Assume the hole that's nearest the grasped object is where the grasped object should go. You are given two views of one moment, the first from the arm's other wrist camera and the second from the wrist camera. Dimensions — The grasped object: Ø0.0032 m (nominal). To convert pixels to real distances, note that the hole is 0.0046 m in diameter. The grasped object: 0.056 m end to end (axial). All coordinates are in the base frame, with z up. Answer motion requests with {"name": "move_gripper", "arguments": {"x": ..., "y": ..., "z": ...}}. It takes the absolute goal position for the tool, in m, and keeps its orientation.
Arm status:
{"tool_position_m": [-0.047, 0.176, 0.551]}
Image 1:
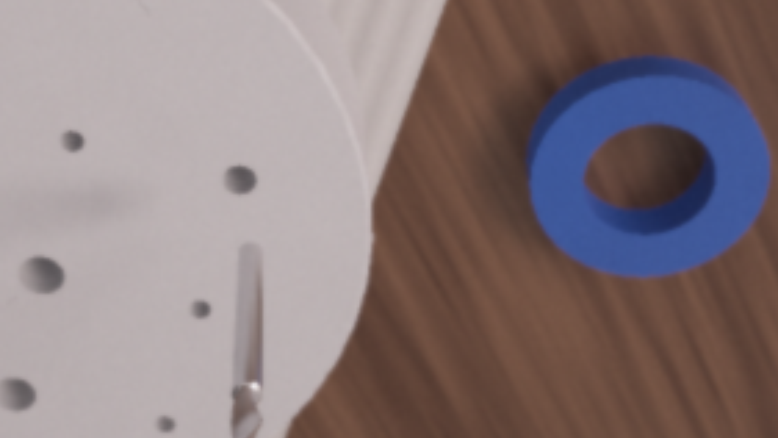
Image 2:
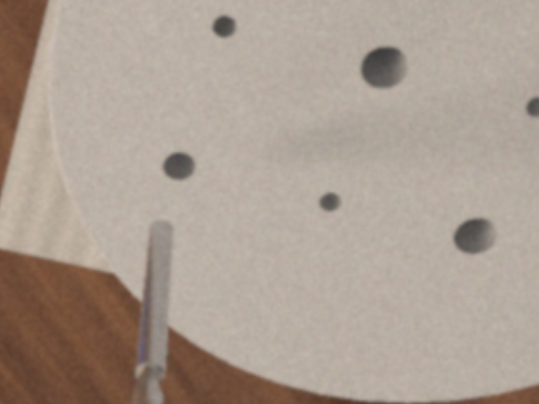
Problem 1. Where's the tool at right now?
[-0.047, 0.176, 0.551]
